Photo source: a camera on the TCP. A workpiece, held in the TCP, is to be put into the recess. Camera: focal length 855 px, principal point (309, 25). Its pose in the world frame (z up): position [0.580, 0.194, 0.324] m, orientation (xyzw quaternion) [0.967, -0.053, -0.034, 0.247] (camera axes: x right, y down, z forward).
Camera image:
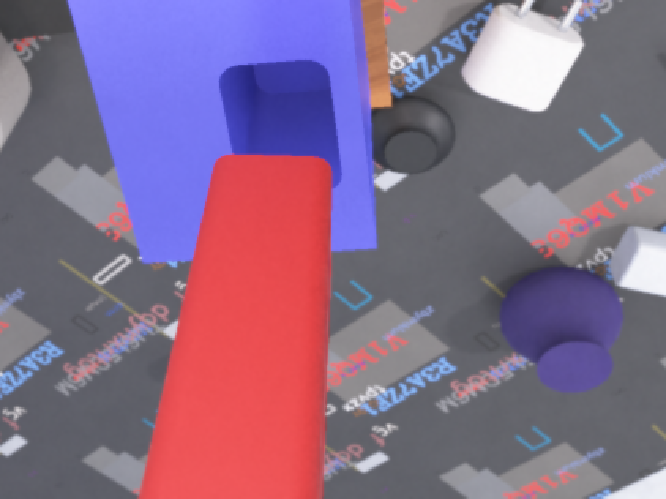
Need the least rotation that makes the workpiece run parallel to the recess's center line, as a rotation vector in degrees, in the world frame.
[-1, 1, 0]
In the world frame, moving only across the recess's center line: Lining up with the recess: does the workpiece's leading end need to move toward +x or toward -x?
-x
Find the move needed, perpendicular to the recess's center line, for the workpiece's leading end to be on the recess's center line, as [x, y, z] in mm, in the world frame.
[-1.3, -3.0, 0.0]
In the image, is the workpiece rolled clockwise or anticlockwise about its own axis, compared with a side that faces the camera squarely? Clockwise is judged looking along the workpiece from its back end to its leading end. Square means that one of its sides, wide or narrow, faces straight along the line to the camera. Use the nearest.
anticlockwise
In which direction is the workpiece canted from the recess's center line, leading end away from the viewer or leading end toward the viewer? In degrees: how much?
toward, 1°
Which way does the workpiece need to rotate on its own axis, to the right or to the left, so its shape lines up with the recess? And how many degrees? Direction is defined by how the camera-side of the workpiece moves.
left, 7°
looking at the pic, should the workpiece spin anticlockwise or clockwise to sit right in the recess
anticlockwise
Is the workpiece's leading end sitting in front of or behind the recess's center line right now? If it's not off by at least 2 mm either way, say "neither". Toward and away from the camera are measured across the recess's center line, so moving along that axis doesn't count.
in front
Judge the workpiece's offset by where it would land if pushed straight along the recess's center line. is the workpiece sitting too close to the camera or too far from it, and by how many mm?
too close to the camera, 3.2 mm
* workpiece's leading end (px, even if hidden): (274, 222)
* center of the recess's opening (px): (282, 130)
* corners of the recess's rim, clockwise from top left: (215, 67), (327, 57), (344, 190), (241, 197)
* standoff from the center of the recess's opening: 34.5 mm
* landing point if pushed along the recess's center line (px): (285, 119)
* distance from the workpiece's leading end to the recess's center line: 3.3 mm
